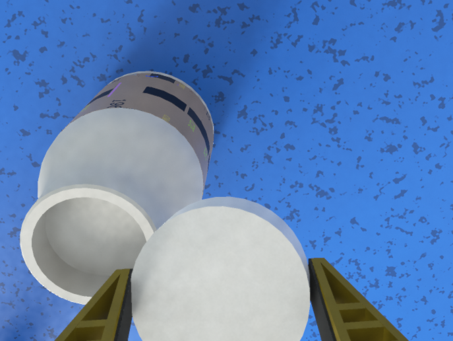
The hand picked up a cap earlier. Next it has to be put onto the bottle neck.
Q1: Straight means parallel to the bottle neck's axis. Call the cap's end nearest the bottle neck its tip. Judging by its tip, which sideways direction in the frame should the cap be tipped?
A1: Left

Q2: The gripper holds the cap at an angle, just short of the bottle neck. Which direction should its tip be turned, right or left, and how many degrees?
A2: Left, 10 degrees

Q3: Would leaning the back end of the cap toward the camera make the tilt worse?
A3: Yes

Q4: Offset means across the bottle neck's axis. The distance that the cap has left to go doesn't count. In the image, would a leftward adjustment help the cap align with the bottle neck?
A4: Yes

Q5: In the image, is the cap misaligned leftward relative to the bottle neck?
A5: No
